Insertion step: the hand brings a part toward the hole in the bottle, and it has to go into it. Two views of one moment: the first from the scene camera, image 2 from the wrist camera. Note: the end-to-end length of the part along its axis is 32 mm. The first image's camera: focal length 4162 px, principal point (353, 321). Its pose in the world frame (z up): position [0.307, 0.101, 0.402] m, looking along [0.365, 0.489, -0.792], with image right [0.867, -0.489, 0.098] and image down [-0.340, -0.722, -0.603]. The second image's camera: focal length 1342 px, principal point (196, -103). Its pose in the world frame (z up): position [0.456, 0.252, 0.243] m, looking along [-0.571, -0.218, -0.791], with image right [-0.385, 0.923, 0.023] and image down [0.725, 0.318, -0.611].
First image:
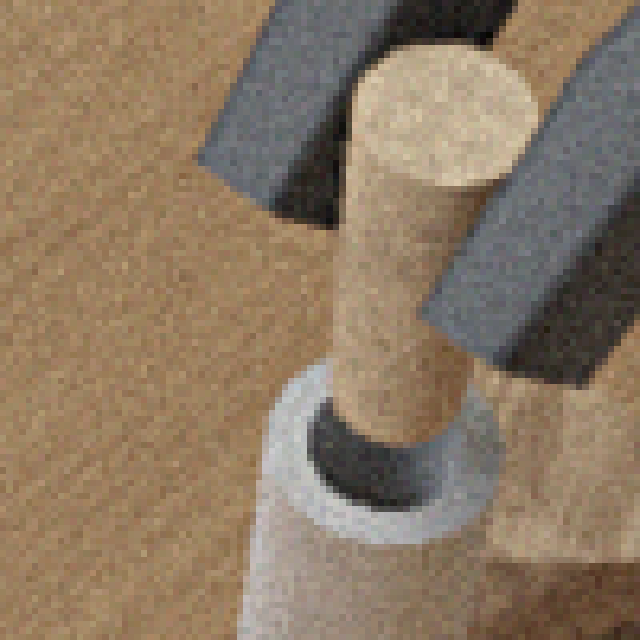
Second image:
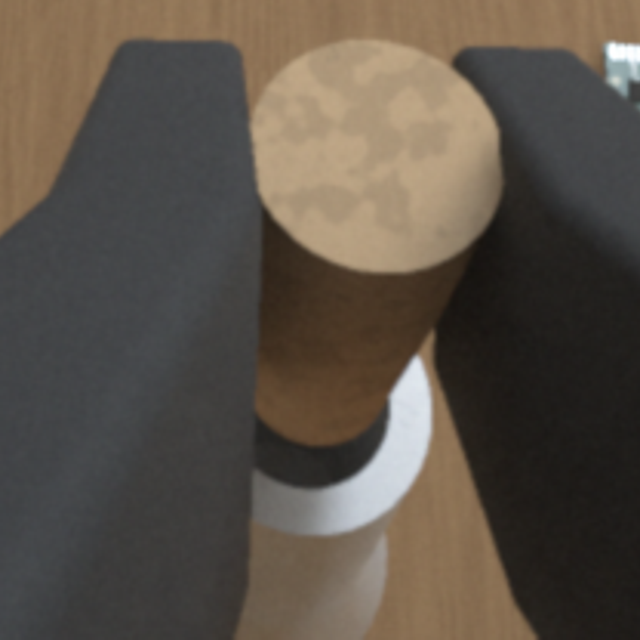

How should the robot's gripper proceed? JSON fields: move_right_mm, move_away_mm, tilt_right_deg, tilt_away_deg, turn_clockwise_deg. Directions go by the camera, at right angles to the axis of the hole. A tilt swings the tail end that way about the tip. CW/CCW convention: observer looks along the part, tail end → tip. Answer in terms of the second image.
{"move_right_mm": 0.0, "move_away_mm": 0.1, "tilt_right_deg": 0, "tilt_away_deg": 0, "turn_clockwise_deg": 0}
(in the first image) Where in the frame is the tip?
(396, 389)
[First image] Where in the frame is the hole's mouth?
(385, 445)
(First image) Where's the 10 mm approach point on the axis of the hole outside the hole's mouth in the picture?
(399, 368)
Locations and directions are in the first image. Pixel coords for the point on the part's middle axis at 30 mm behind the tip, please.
(442, 136)
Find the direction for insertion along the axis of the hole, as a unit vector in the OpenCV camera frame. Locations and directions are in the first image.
[-0.10, 0.60, 0.79]
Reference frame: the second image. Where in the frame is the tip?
(315, 368)
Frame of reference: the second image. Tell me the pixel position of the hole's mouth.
(306, 400)
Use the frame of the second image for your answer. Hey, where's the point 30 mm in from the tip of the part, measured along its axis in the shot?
(369, 172)
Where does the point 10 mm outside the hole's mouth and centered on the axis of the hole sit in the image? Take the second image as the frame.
(319, 353)
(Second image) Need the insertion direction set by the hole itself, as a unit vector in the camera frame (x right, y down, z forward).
[-0.02, 0.61, 0.79]
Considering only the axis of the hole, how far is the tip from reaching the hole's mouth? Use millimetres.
7 mm
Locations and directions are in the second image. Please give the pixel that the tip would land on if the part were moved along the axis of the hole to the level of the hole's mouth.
(306, 401)
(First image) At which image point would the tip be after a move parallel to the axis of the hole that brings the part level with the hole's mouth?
(386, 445)
